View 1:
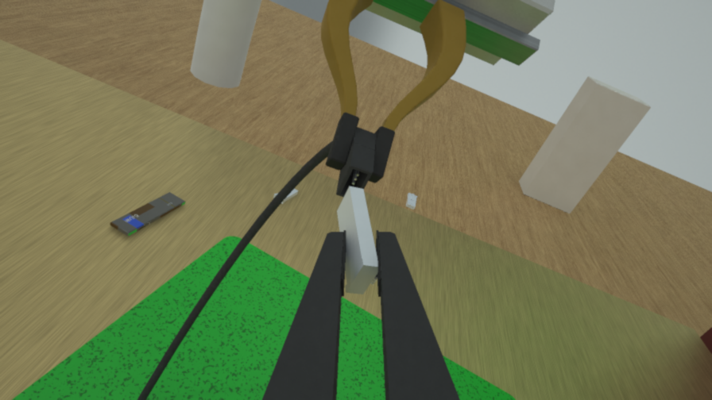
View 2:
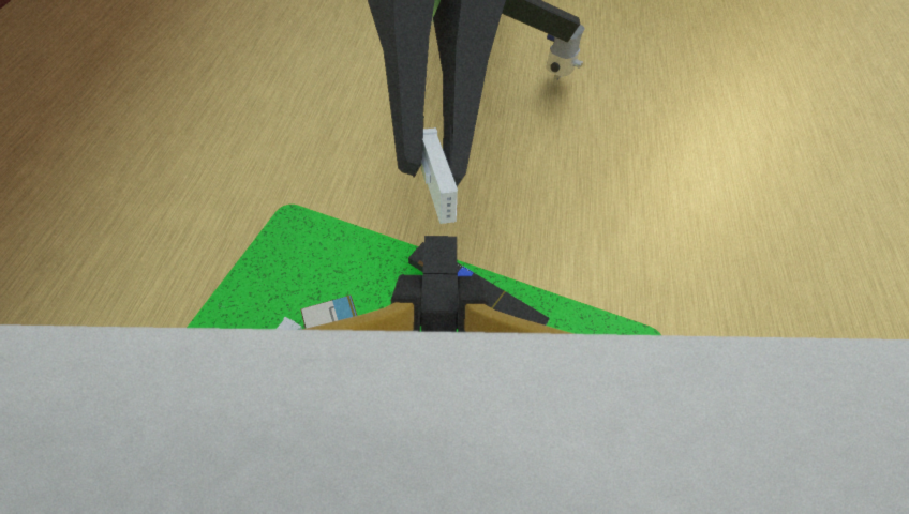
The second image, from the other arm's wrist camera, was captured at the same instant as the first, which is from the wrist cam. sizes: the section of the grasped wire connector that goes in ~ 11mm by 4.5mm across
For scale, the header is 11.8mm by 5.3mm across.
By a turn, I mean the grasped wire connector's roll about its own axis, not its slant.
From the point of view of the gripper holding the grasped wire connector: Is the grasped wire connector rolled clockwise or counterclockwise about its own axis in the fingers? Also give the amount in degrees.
Clockwise, 22°
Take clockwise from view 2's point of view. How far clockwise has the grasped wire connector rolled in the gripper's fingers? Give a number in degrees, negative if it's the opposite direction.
-22
